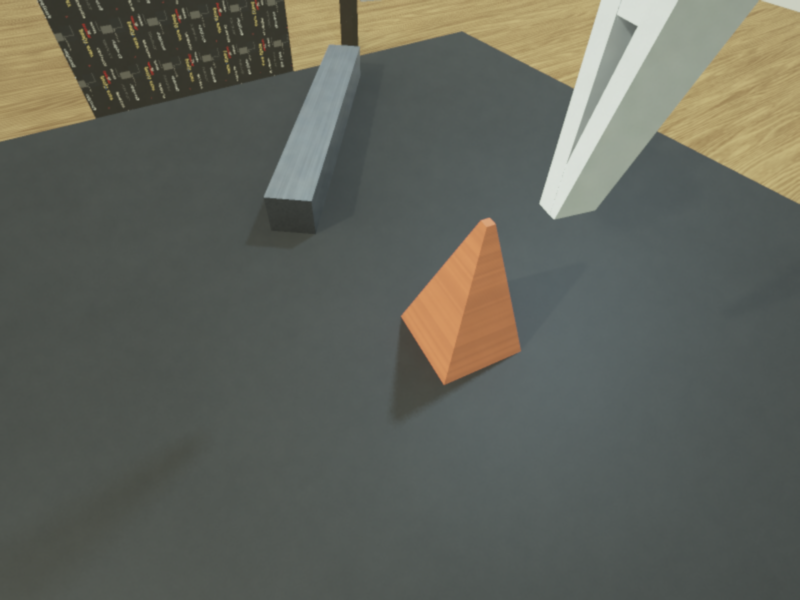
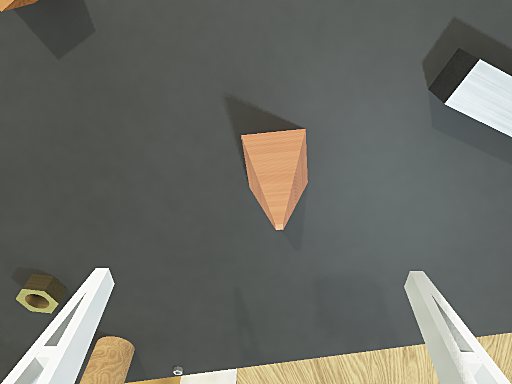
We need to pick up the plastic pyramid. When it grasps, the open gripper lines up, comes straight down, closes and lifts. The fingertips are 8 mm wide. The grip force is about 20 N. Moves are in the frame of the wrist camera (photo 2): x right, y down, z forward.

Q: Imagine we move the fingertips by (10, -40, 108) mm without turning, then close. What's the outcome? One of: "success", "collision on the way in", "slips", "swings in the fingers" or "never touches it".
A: success

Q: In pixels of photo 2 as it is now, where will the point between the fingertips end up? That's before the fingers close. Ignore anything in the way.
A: (272, 173)
